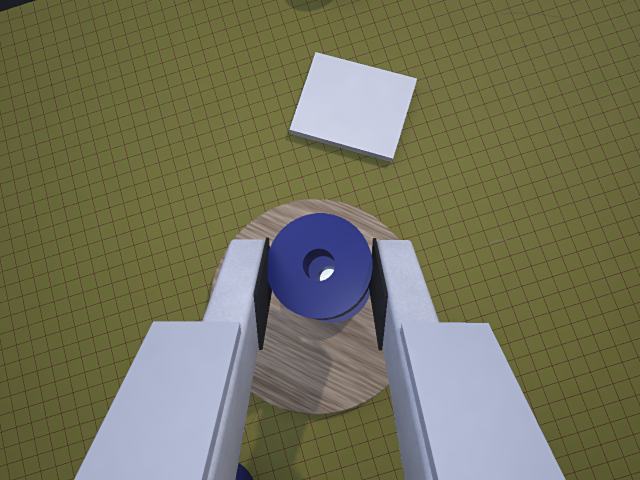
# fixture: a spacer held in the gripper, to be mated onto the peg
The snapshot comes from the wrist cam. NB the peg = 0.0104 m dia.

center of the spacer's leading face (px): x=323, y=270
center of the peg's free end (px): x=329, y=278
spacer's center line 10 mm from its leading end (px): x=320, y=267
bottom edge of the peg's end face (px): x=329, y=288
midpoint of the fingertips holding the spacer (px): x=320, y=263
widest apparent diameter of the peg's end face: 20 px
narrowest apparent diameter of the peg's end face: 19 px
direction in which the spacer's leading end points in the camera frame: [0.11, 0.21, 0.97]
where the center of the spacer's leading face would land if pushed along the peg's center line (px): x=323, y=271
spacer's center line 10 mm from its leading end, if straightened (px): x=321, y=268
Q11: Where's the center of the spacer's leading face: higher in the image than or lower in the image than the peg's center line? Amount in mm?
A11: 3.1 mm higher
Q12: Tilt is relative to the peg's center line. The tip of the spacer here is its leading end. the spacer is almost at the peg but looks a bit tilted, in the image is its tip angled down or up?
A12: its tip is angled down.
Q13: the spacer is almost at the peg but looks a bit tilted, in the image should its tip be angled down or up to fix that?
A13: its tip should be angled up.
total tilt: 5 deg
